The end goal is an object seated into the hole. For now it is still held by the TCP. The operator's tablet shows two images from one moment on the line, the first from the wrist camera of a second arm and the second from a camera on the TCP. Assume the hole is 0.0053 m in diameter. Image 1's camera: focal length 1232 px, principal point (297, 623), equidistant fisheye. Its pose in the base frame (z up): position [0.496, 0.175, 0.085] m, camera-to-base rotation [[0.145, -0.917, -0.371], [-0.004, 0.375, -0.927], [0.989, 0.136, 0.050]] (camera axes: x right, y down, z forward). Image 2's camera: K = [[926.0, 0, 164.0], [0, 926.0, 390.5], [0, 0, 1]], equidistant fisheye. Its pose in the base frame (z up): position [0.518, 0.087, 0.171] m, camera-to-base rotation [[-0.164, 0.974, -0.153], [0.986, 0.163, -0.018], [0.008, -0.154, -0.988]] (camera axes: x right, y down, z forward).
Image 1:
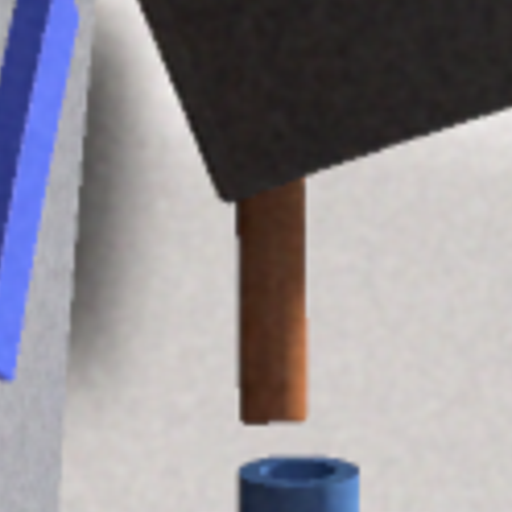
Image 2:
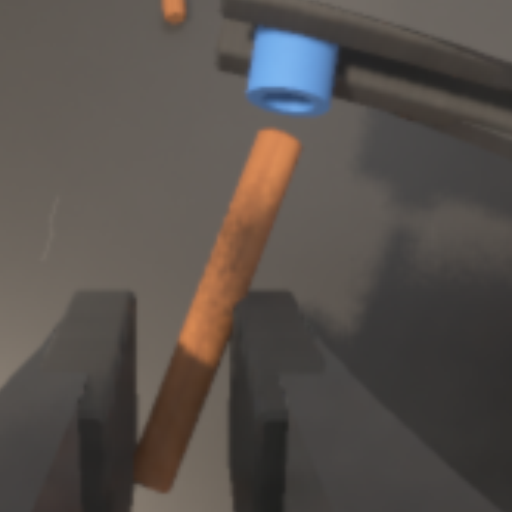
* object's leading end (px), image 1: (273, 423)
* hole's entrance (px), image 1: (298, 470)
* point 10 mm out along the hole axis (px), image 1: (298, 326)
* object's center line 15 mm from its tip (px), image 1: (270, 205)
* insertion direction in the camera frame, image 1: [0.00, 0.93, 0.37]
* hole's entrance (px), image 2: (288, 102)
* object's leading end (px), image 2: (281, 137)
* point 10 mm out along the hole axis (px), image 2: (274, 197)
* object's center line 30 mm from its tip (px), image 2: (174, 415)
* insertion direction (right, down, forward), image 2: [0.16, -0.99, 0.01]
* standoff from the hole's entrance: 3 mm
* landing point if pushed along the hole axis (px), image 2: (286, 107)
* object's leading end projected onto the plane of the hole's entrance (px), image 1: (273, 470)

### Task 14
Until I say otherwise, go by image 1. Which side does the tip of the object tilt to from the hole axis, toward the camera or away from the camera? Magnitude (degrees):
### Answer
toward, 12°

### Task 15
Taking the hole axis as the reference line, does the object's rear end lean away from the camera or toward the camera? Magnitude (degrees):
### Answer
away, 12°

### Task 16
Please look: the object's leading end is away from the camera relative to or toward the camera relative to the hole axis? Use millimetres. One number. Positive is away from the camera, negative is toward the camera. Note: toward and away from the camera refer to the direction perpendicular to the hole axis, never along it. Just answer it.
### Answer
0

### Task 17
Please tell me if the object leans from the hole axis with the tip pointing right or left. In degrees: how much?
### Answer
0°

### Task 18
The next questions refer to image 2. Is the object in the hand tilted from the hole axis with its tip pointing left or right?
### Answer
right

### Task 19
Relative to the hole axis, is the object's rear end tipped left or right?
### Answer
left
